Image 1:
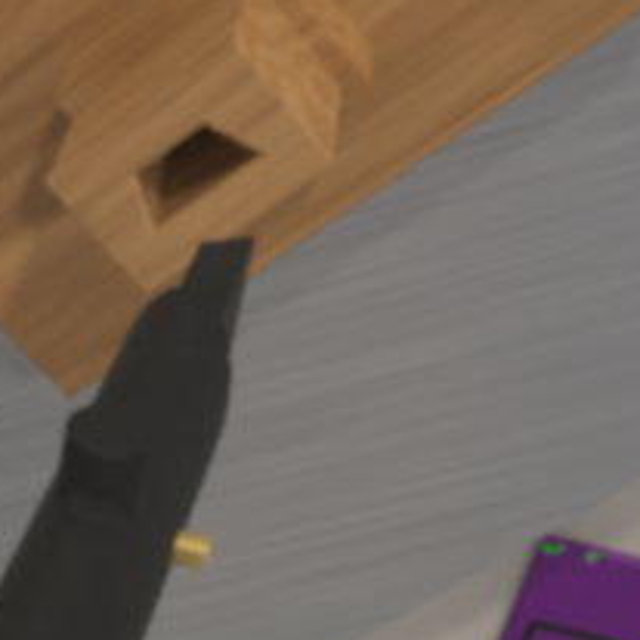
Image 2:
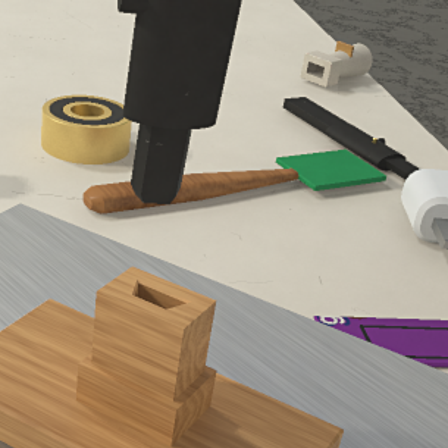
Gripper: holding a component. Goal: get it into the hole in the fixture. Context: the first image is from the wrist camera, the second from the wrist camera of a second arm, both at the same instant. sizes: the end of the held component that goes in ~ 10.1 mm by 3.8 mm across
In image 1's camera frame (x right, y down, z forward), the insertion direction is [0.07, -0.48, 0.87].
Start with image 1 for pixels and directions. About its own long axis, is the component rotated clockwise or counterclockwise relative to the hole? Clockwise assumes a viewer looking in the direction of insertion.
Counterclockwise
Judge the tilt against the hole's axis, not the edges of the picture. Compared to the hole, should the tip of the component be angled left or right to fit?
Left.
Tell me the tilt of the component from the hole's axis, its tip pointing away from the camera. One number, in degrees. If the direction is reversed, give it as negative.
-2
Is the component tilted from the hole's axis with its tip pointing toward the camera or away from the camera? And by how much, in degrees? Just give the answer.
Toward, 2°
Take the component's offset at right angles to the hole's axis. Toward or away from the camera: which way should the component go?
Away from the camera
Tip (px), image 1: (223, 275)
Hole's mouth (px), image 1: (187, 173)
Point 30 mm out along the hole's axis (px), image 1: (135, 353)
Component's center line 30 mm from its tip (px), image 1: (117, 514)
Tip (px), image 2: (155, 199)
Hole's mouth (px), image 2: (156, 296)
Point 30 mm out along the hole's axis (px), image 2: (173, 158)
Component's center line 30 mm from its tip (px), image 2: (181, 50)
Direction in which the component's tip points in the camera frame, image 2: [-0.14, 0.74, 0.66]
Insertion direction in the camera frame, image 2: [-0.10, 0.81, 0.58]
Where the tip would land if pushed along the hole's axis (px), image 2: (146, 283)
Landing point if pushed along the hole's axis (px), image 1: (246, 169)
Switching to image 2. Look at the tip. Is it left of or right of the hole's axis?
Left
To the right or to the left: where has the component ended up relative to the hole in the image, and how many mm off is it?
To the left, 2.5 mm
